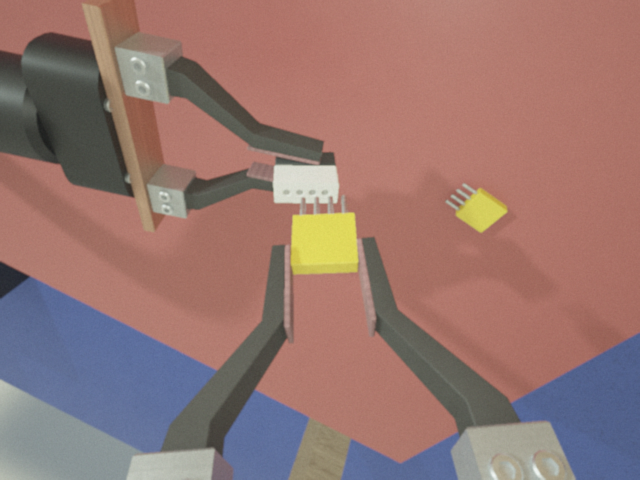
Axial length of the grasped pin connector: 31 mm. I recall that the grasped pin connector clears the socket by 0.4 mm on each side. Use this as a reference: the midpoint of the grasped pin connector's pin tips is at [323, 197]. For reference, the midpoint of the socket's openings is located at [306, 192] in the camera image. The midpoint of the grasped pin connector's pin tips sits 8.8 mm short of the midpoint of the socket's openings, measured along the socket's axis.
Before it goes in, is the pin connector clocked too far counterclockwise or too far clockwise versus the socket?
counterclockwise
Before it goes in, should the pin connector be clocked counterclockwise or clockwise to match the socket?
clockwise
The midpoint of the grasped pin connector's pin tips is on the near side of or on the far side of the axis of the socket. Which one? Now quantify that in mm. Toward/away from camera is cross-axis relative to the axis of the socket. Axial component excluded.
near side, 4 mm
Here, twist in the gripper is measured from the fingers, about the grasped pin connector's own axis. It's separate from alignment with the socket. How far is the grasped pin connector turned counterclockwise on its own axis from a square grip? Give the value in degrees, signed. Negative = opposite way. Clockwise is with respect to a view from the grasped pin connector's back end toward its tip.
0.3
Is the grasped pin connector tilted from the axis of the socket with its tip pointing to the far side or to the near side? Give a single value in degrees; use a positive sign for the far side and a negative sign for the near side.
-7.9
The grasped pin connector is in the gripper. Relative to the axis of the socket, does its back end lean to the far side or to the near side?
far side
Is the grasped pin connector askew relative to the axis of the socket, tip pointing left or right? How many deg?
right, 2.7 degrees
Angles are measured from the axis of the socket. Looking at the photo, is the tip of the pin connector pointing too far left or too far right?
It's pointing too far right.
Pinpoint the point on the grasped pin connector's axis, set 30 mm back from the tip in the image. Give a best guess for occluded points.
[324, 265]
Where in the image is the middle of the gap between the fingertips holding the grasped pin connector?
[324, 251]
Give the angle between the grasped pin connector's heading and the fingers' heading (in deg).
7.7 degrees
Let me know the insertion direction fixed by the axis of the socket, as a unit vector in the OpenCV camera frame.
[-0.05, -0.71, 0.70]
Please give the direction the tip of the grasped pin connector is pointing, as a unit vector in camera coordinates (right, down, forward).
[-0.01, -0.80, 0.59]
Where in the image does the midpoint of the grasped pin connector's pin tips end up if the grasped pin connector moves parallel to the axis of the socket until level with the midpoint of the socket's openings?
[322, 183]
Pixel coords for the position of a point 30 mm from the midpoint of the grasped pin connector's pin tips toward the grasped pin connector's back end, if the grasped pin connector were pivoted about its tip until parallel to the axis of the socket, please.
[328, 257]
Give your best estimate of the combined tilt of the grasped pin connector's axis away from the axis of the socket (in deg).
8.3 degrees
